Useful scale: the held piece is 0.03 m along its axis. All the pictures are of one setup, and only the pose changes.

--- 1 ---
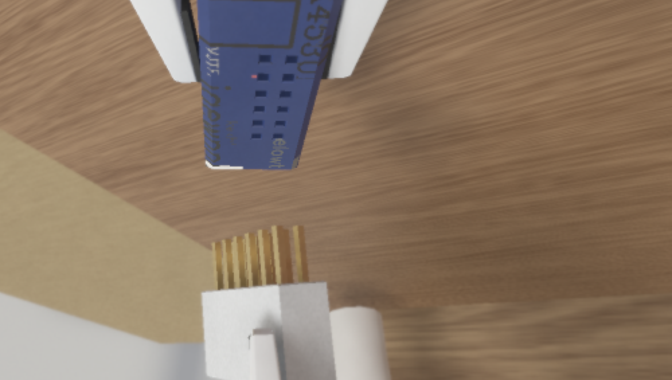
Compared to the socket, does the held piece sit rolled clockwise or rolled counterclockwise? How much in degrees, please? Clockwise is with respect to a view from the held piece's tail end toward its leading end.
clockwise, 28 degrees
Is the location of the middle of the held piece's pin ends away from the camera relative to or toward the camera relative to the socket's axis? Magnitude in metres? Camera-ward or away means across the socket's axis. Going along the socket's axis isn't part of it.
away, 0.015 m
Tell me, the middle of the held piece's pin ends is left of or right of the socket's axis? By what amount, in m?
left, 0.005 m
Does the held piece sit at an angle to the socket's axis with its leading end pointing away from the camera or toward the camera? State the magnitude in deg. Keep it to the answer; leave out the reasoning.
toward, 17 degrees
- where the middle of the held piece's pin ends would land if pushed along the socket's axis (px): (251, 142)

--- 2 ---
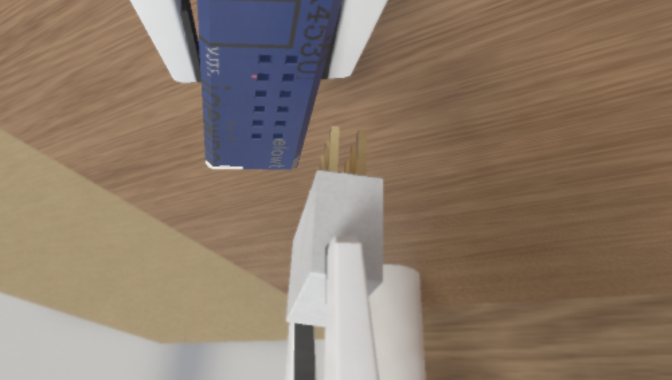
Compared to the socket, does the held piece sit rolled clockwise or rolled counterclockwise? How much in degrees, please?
0 degrees
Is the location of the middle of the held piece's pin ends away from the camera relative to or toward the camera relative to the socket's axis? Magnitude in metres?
away, 0.007 m
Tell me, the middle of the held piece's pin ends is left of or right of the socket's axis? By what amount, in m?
right, 0.012 m
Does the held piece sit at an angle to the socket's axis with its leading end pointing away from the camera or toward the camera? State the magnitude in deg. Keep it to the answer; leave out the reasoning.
away, 1 degree
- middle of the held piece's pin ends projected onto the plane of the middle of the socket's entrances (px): (328, 116)

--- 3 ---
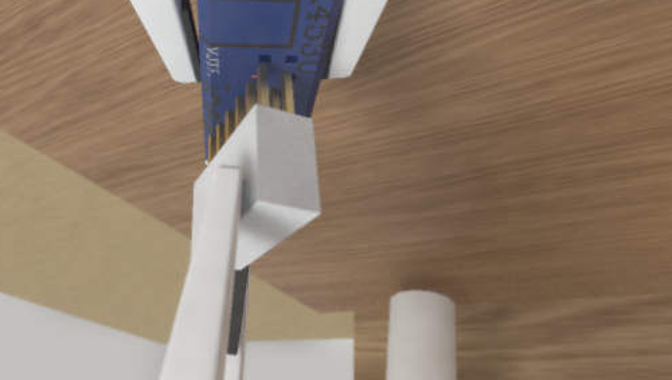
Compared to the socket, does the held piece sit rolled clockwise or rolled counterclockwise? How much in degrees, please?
clockwise, 22 degrees
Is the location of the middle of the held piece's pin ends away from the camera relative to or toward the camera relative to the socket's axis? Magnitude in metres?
toward, 0.001 m
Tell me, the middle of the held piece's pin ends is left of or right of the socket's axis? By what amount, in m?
left, 0.006 m
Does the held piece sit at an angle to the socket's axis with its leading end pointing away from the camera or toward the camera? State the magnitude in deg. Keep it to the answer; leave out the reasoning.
toward, 1 degree
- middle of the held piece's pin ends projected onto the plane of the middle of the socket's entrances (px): (245, 101)

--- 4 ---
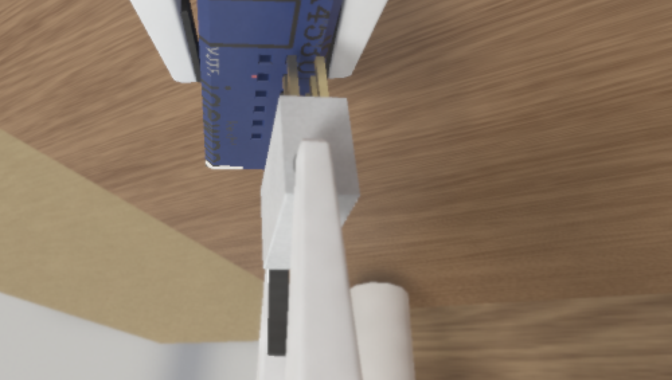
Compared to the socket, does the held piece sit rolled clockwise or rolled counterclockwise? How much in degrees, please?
clockwise, 1 degree
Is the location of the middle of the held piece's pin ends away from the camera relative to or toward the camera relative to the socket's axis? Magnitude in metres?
toward, 0.003 m
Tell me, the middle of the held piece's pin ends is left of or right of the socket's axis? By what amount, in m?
right, 0.004 m
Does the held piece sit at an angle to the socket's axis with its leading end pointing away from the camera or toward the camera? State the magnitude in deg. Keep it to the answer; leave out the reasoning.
away, 1 degree
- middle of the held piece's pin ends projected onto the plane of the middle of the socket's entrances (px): (293, 92)

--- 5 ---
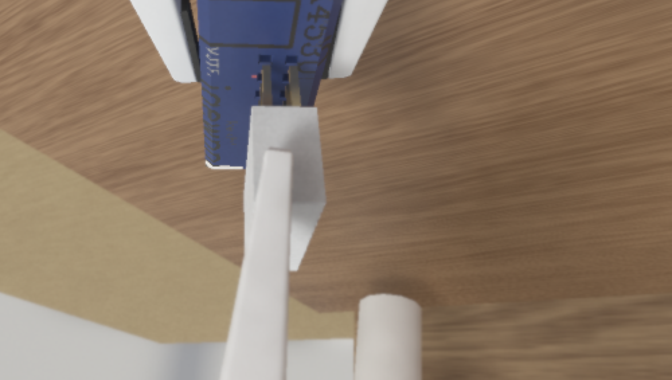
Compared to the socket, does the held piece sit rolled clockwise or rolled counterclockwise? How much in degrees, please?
0 degrees
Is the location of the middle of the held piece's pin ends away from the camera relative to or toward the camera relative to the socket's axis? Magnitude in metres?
0.000 m
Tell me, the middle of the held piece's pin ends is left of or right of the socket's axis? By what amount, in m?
0.000 m
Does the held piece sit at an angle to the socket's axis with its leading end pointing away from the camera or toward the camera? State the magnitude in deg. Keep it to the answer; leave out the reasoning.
0 degrees
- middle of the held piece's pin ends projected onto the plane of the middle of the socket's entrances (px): (272, 102)
